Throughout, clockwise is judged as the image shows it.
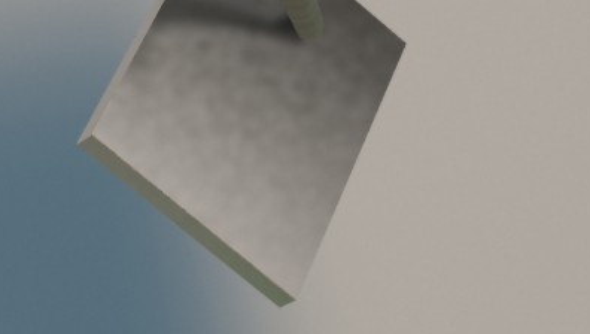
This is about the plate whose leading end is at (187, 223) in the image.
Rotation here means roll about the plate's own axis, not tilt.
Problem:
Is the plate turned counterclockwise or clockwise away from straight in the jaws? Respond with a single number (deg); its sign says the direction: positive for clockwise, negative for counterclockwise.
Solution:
-31

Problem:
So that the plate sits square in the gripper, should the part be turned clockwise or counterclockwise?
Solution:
clockwise
